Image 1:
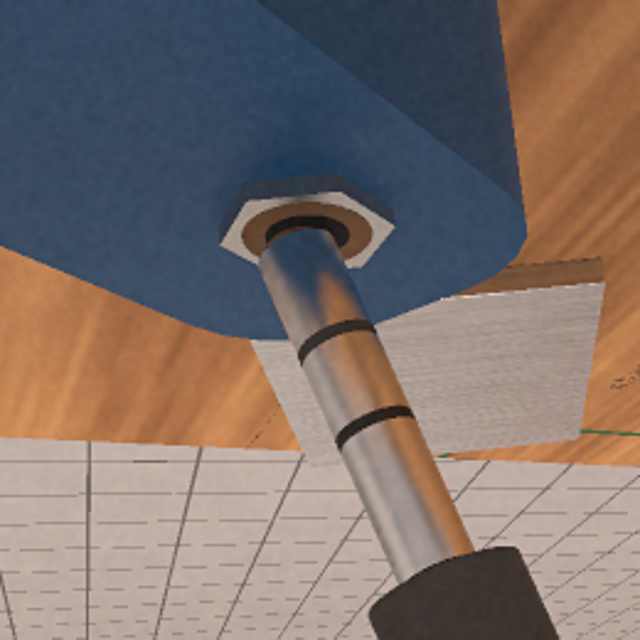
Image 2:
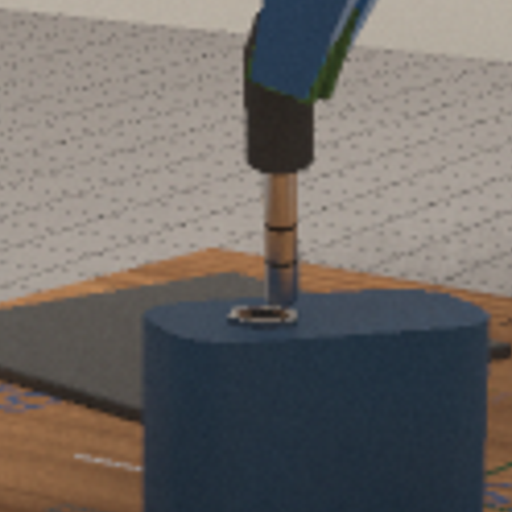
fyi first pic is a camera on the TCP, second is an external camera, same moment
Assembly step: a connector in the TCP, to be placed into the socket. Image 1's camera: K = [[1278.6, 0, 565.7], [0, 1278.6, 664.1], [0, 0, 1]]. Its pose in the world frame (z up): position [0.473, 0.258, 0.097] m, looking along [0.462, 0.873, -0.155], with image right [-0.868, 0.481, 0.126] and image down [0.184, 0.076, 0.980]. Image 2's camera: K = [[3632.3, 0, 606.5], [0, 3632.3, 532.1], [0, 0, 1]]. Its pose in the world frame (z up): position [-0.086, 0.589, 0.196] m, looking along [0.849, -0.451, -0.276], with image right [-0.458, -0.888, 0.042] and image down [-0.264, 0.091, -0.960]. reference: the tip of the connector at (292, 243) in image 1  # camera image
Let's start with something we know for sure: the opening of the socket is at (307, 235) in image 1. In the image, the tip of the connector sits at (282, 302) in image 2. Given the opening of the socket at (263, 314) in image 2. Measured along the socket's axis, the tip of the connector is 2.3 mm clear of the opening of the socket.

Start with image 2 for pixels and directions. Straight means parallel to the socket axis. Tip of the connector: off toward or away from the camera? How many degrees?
Away, 17°

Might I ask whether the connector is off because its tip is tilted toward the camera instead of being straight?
No

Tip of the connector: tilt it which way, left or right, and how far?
2° to the left

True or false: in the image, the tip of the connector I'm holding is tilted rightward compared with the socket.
True

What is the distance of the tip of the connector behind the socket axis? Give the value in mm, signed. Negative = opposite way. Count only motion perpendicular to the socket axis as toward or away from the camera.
0.4
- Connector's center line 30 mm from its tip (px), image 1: (444, 584)
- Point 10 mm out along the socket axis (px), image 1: (319, 351)
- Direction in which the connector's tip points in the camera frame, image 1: [-0.41, -0.90, 0.15]
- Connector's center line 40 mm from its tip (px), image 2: (278, 110)
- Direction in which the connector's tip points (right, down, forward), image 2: [-0.03, 0.84, 0.55]
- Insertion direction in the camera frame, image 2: [-0.04, 0.96, 0.28]
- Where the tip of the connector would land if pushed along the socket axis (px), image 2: (281, 314)
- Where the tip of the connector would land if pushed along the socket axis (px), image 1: (289, 216)

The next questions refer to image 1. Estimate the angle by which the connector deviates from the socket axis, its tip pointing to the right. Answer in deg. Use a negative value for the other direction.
-17

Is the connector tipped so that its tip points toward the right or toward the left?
Its tip points toward the left.

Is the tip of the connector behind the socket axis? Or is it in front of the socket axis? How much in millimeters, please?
In front, 3.2 mm

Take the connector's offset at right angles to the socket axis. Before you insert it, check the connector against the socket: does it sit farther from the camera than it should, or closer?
Closer

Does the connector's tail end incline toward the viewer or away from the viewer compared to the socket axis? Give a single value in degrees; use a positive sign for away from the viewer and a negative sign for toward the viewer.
-3

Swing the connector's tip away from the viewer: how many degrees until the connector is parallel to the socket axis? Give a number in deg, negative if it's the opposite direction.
-3
